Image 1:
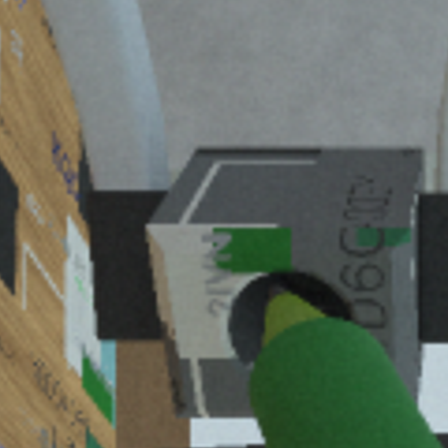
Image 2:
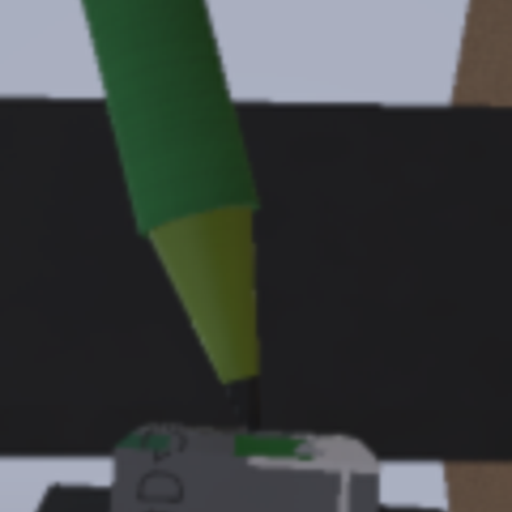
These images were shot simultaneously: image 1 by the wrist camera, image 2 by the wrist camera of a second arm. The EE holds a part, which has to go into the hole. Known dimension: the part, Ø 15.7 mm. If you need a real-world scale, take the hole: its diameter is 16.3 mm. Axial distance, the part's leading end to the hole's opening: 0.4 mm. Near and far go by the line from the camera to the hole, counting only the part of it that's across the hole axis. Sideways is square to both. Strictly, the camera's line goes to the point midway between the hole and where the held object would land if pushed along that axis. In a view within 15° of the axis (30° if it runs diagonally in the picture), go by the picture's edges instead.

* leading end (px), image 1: (275,290)
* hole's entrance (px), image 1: (290,334)
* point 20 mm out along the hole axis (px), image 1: (267,405)
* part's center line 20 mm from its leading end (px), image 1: (307,356)
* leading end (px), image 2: (254,432)
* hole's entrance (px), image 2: (245,432)
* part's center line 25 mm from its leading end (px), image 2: (205,242)
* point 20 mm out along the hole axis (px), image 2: (254,281)
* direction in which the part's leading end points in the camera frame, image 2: [0.25, 0.97, -0.04]
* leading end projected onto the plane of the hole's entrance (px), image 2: (254,435)
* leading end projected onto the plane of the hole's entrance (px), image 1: (276,289)
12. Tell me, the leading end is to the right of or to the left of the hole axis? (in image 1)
left
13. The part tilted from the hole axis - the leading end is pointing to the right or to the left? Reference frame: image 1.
left
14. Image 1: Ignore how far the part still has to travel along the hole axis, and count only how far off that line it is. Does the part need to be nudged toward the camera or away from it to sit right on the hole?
Away from it
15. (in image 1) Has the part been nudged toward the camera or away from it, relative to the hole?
Toward it
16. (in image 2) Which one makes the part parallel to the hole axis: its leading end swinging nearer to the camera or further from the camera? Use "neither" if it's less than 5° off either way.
neither
